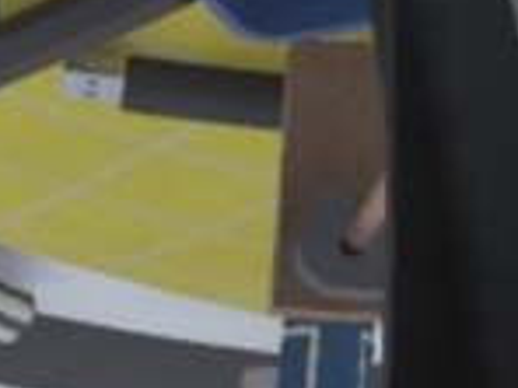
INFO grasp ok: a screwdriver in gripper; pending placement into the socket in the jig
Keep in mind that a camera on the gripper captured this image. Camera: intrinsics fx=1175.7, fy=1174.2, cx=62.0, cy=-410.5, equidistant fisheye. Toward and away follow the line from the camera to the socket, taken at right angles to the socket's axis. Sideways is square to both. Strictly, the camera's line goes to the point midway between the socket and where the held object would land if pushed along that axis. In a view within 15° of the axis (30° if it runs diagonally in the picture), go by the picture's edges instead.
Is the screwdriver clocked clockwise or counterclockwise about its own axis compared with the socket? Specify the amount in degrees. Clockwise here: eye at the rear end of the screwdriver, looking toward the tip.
Unclear from this view: somewhere between 7 degrees clockwise and 29 degrees counterclockwise. I'd look again from closer, or from another side.
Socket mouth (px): (351, 245)
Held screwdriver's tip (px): (357, 238)
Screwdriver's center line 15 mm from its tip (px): (377, 206)
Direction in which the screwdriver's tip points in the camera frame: [0.00, 0.77, 0.64]
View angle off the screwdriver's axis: 22 degrees
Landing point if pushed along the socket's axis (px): (352, 245)
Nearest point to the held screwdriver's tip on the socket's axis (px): (356, 238)
